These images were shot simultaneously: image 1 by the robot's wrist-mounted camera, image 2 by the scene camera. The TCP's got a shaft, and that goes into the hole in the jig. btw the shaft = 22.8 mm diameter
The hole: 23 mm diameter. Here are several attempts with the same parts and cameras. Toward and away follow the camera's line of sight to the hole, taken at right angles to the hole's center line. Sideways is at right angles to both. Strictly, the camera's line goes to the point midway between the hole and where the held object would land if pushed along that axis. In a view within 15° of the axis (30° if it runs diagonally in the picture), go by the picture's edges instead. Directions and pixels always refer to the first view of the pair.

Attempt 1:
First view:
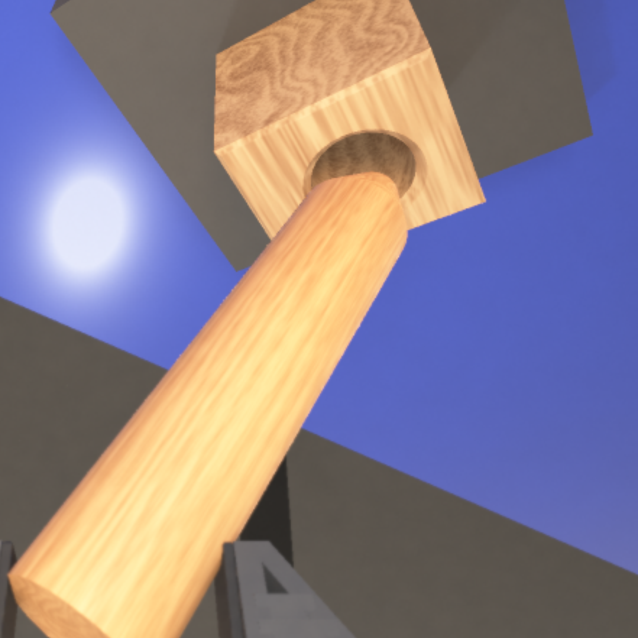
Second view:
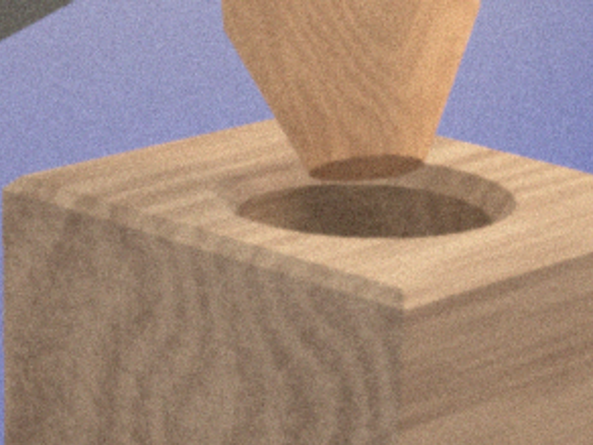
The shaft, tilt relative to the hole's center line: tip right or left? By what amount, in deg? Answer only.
right, 26°
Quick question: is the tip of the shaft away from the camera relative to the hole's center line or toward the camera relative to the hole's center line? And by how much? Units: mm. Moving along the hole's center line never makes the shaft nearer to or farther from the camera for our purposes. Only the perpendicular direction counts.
away, 1.3 mm
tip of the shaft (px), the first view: [374, 192]
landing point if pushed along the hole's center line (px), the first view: [372, 183]
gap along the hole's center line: 3.1 mm

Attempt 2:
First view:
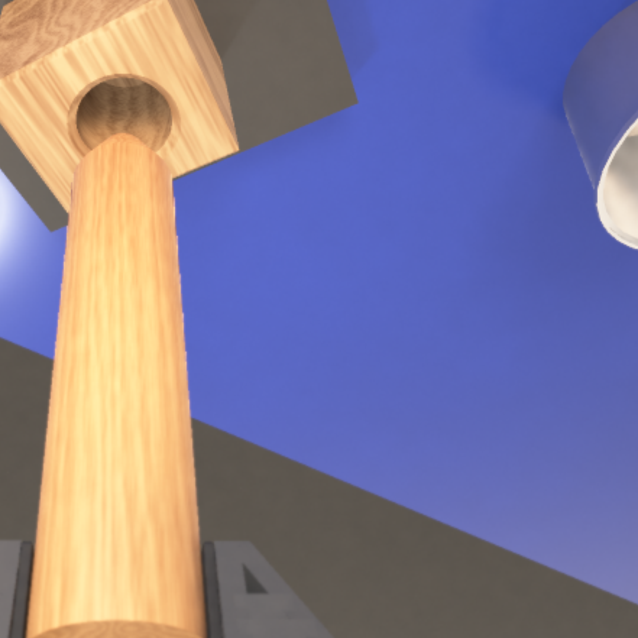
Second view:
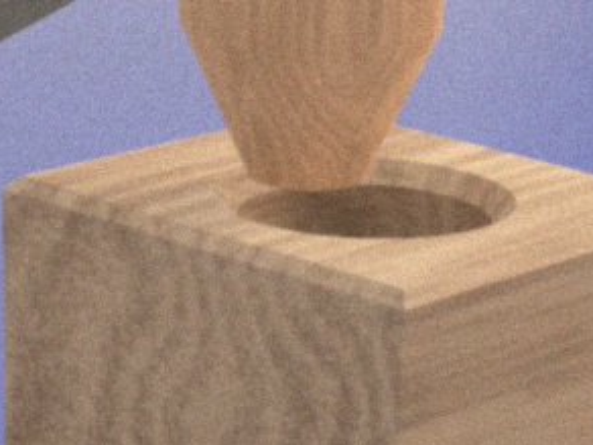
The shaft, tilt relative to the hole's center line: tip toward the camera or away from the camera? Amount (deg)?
0°
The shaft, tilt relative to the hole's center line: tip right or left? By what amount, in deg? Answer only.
0°
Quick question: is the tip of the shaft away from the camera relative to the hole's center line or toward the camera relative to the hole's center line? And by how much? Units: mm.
away, 5.5 mm
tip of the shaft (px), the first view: [122, 151]
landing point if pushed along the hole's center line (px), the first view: [123, 146]
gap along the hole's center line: 2.2 mm
